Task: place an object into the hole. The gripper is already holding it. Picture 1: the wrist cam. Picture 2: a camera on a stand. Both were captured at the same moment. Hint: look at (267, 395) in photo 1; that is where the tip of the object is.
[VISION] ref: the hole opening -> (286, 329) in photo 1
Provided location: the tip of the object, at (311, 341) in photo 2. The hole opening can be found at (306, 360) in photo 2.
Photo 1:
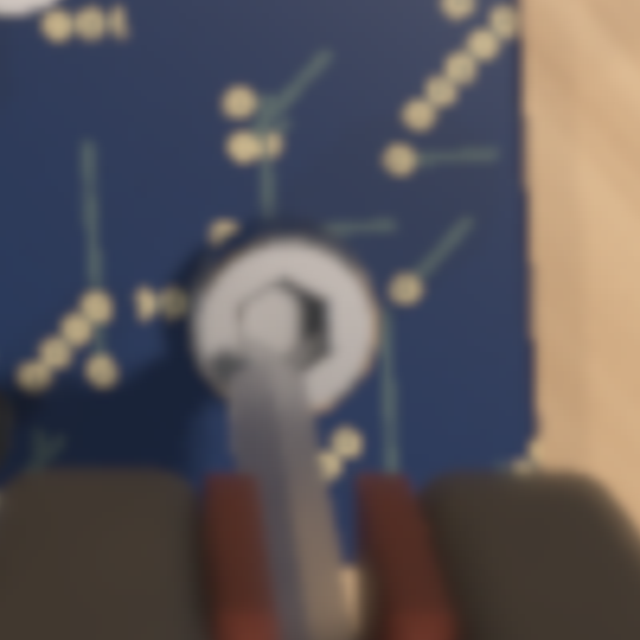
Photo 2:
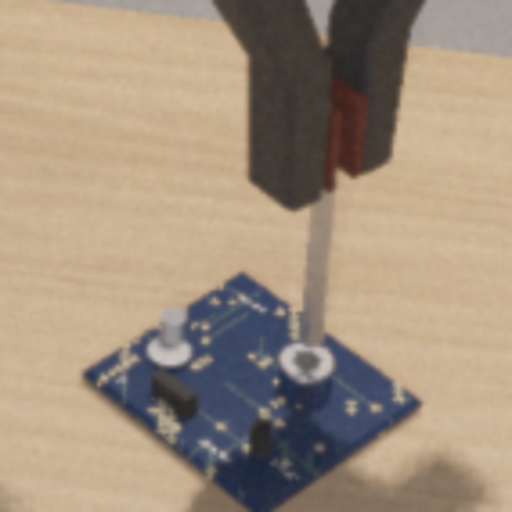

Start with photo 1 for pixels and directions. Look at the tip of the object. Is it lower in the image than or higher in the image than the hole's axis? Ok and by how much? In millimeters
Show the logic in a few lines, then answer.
Leading end at (267, 395), hole at (286, 329)
Gap along the axis ≈ 6.4 mm
Pushed straight in, it lands at (262, 363)
Its miss has a component of 34.2 px down in the image
Scale that way ≈ 18.98 px/mm
Offset = 34.2 / 18.98 = 1.8 mm
Final answer: lower, 1.8 mm

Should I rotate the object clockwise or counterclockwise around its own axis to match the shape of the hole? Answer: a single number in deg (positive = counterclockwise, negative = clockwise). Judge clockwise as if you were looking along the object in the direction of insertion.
3
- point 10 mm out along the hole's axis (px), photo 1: (295, 378)
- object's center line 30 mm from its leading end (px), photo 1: (296, 591)
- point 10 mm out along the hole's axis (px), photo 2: (310, 317)
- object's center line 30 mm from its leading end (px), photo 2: (322, 206)
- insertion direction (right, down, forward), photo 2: [0.01, 0.88, 0.48]
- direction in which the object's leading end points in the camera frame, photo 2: [0.01, 0.88, 0.48]
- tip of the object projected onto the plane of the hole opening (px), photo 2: (309, 369)
